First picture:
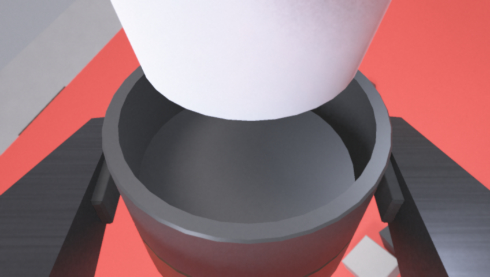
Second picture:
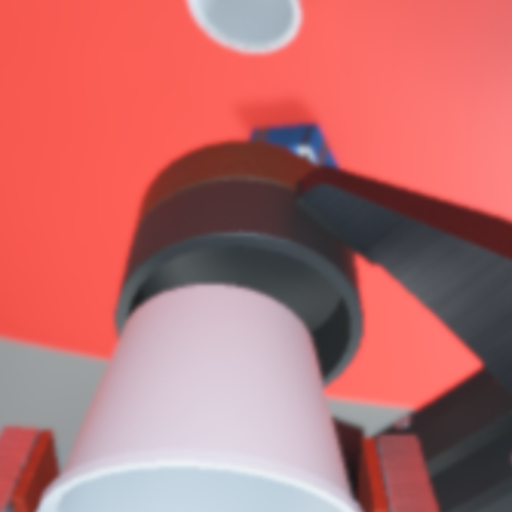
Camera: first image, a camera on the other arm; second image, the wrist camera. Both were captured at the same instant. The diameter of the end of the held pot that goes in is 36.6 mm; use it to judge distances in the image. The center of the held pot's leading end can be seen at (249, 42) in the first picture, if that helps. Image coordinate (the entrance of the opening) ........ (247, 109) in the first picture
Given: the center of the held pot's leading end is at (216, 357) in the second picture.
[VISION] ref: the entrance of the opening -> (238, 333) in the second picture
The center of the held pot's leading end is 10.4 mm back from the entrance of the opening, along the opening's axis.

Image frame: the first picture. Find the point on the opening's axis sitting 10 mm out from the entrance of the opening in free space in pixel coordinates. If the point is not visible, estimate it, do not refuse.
(247, 64)
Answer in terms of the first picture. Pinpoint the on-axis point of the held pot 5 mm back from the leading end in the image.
(249, 15)
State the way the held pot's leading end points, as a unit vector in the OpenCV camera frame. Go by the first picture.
[0.00, 0.66, 0.76]
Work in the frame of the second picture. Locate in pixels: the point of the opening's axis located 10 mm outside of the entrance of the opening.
(237, 370)
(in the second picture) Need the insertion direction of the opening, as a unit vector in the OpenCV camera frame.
[0.00, -0.57, 0.82]
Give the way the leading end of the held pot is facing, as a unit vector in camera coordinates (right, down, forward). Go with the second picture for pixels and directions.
[0.01, -0.57, 0.82]
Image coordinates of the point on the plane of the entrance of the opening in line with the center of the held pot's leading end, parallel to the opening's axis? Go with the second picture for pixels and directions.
(219, 319)
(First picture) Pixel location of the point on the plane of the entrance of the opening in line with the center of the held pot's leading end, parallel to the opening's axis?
(249, 88)
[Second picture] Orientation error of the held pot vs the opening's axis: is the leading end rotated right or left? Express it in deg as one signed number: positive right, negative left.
0
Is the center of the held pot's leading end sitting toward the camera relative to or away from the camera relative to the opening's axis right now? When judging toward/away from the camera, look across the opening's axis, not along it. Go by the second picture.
toward
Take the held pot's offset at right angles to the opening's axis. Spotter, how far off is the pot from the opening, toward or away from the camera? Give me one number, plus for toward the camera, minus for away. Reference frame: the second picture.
+4 mm
